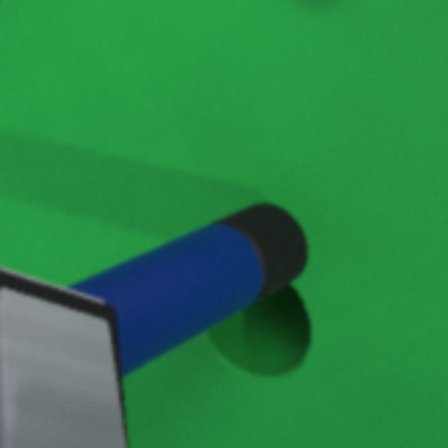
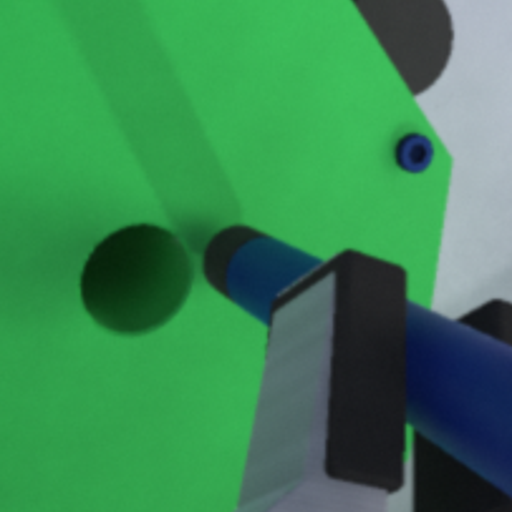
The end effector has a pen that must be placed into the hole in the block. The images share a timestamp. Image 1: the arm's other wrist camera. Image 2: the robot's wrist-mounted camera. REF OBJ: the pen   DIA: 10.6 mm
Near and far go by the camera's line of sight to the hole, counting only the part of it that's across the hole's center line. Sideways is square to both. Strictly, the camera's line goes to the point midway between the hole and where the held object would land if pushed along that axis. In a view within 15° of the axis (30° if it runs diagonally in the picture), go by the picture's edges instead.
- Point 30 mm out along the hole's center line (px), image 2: (203, 348)

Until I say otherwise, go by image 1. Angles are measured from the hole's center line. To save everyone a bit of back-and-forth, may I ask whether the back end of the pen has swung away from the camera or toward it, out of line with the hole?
Away

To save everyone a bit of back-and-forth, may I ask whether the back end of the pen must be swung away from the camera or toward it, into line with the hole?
Toward
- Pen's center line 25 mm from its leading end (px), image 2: (297, 294)
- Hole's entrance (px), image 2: (137, 279)
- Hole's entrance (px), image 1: (250, 318)
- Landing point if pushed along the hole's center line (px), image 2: (226, 252)
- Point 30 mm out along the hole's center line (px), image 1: (135, 407)
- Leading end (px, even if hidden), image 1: (274, 241)

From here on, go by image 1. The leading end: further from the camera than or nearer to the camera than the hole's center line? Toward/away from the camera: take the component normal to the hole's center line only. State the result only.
Nearer

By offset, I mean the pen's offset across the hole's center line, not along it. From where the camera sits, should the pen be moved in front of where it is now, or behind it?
behind
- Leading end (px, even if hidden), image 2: (234, 258)
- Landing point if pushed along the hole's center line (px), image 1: (285, 233)
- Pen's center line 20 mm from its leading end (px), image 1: (187, 285)

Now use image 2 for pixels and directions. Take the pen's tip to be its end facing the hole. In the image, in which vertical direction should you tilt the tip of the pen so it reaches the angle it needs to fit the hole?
Up

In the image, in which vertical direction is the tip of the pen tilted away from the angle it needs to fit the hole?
Down

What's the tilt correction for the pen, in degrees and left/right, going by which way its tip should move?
2° left

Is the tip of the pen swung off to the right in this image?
Yes.
